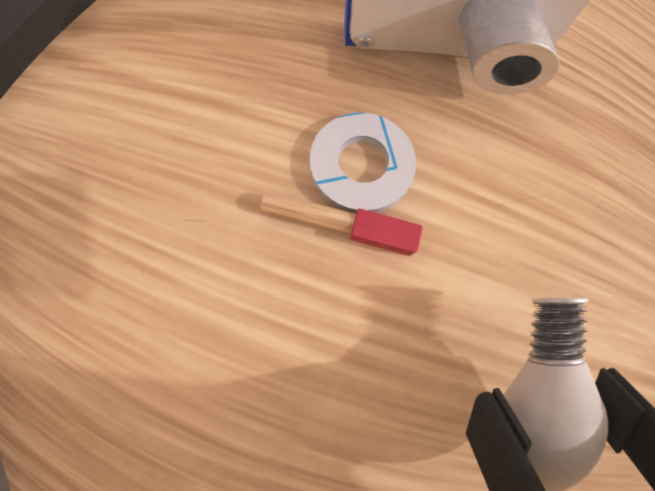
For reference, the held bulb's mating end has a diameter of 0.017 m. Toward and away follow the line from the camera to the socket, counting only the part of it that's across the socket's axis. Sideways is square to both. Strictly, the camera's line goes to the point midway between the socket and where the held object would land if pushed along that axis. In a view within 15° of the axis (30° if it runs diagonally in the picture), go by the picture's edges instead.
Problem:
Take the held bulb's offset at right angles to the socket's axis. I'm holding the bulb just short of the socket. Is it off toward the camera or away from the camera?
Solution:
It's off toward the camera.
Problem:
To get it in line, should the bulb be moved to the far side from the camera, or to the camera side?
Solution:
To the far side from the camera, 2.2 mm.
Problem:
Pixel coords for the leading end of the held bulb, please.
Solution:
[560, 297]
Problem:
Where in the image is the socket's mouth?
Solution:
[516, 71]
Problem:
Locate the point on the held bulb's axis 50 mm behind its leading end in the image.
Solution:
[539, 469]
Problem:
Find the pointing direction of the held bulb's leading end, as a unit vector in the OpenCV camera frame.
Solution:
[0.04, -0.99, 0.12]
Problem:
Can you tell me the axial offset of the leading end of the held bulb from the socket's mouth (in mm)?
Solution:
72.0 mm
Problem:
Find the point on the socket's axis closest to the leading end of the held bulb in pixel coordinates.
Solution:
[553, 298]
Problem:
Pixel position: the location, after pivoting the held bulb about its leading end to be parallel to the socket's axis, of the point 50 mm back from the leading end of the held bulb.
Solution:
[550, 470]
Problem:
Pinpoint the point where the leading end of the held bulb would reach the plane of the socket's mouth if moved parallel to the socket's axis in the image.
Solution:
[521, 66]
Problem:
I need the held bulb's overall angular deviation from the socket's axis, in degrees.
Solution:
4 degrees
